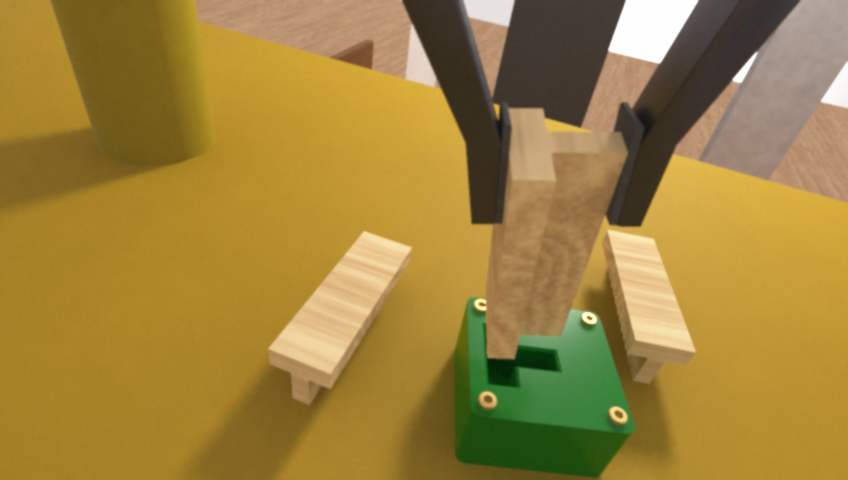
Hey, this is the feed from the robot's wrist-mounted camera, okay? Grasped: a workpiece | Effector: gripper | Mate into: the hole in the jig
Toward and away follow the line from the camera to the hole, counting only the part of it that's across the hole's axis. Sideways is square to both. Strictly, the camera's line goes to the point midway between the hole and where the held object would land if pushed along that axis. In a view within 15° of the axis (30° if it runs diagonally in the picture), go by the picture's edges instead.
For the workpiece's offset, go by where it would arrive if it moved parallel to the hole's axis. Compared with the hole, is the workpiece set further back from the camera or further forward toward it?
Further forward
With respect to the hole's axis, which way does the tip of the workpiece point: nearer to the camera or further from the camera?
further
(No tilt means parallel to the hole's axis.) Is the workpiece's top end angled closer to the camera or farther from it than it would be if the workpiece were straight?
It's angled closer to the camera.
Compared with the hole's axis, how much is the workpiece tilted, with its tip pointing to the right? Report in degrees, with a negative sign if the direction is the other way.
4
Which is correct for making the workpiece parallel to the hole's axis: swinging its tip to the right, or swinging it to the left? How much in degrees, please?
left, 4 degrees
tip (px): (522, 325)
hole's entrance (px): (522, 356)
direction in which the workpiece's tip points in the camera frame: [0.04, 0.65, 0.76]
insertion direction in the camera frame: [-0.13, 0.78, 0.62]
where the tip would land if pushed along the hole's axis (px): (510, 356)
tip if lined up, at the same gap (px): (534, 325)
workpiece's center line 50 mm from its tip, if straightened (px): (568, 205)
